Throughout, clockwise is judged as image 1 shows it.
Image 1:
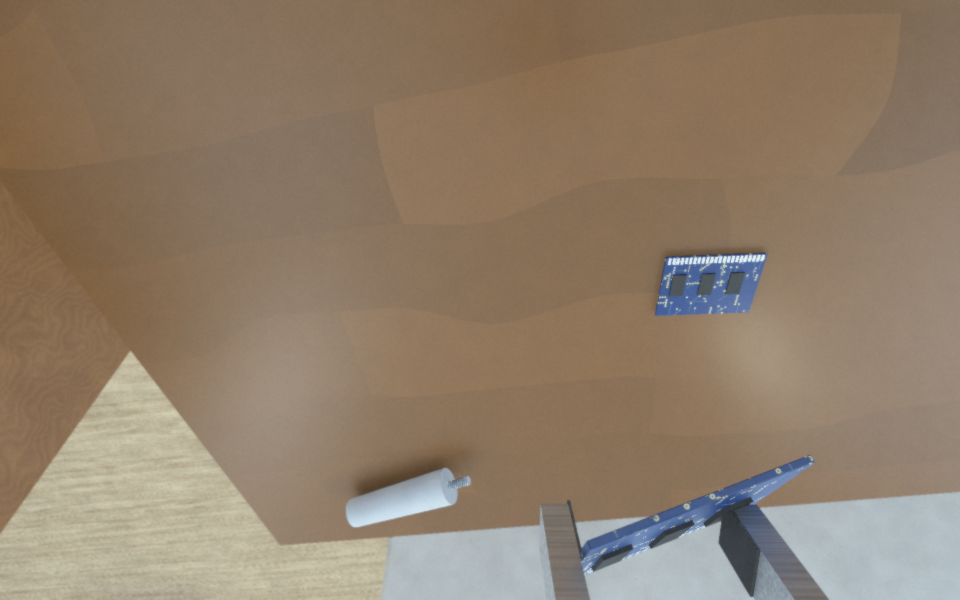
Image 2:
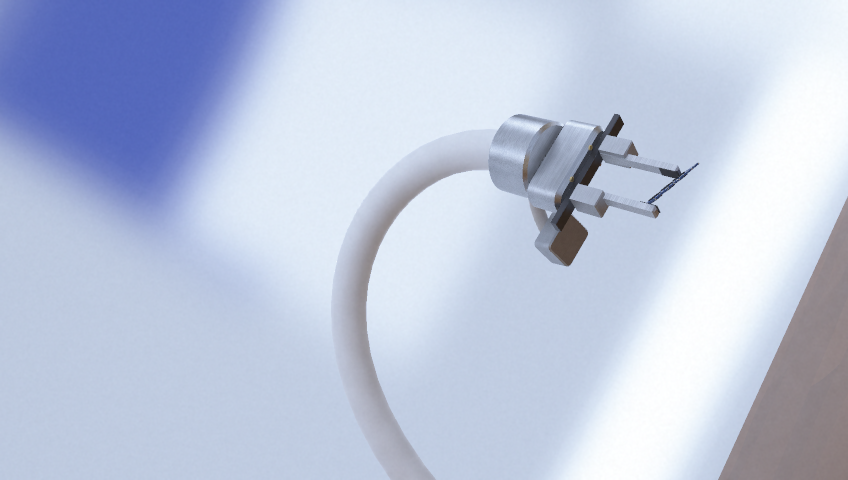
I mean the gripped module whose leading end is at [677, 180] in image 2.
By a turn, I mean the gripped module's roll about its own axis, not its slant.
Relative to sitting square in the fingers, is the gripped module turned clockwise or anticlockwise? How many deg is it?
Anticlockwise, 20°
